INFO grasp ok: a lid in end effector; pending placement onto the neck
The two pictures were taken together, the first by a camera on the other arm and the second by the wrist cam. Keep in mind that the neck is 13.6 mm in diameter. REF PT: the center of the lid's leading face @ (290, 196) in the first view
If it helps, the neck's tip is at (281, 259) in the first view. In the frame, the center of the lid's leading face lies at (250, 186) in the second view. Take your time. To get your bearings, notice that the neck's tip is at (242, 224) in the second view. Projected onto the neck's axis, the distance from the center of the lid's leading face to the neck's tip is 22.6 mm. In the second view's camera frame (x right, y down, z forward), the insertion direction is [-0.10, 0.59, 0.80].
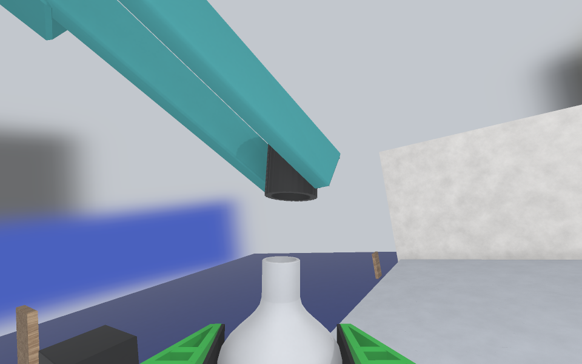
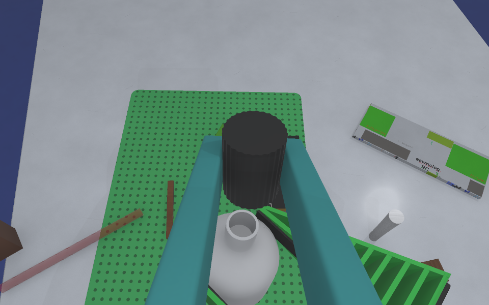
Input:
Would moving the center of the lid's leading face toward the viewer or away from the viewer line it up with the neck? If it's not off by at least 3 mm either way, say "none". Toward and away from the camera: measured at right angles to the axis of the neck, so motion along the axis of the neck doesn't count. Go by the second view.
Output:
toward

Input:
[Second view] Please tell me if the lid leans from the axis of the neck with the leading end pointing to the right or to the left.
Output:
right

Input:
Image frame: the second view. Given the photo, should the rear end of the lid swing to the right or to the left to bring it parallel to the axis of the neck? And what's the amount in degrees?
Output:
5° right

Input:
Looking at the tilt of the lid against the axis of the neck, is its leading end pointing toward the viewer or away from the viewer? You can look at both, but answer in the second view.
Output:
toward

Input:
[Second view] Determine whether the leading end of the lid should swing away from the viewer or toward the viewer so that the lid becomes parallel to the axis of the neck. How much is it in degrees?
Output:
6° away

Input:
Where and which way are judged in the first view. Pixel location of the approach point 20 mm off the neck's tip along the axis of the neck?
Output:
(281, 203)

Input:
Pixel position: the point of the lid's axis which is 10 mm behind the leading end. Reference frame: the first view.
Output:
(291, 171)

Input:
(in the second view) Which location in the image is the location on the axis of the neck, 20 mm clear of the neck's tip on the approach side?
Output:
(248, 199)

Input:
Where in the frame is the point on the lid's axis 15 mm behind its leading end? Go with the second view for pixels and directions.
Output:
(252, 158)

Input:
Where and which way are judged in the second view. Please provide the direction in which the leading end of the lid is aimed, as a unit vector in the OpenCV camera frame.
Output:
[-0.04, 0.68, 0.73]

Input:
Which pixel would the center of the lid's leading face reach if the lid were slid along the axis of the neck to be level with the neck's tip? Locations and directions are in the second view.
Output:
(244, 215)

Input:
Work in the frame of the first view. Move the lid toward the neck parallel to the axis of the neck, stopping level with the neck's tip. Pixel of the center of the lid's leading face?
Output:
(290, 258)

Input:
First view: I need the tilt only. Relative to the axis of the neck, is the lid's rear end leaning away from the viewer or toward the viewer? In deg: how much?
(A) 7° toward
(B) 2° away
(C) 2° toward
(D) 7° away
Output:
D

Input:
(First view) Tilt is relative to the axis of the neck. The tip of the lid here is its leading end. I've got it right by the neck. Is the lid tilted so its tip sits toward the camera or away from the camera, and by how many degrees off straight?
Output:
Tip toward the camera, 7°
